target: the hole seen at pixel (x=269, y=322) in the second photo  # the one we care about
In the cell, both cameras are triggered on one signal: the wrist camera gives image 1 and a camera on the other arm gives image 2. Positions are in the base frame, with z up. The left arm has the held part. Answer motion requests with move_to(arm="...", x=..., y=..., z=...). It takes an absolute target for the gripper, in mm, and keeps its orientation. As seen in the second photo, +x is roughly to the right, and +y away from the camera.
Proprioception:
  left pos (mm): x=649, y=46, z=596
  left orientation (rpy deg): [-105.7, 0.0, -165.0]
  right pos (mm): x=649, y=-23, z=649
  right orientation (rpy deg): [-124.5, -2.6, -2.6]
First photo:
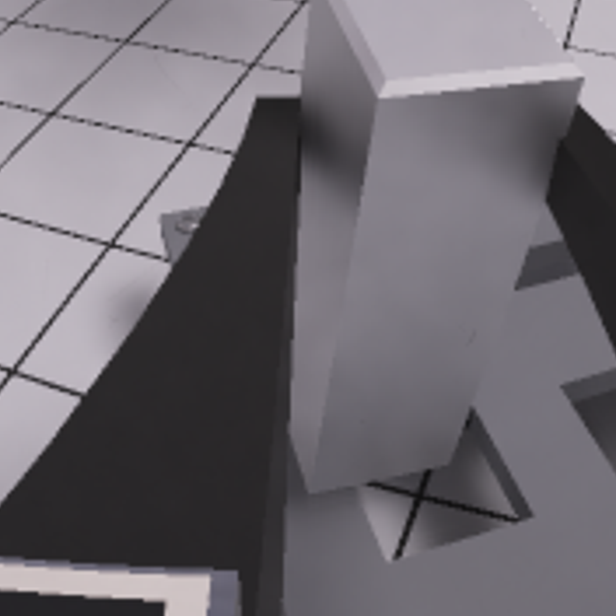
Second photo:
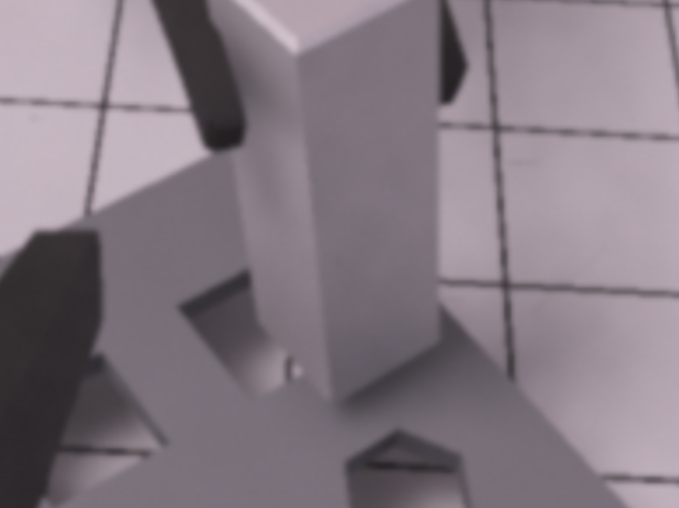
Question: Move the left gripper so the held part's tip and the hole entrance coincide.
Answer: move_to(arm="left", x=635, y=52, z=592)
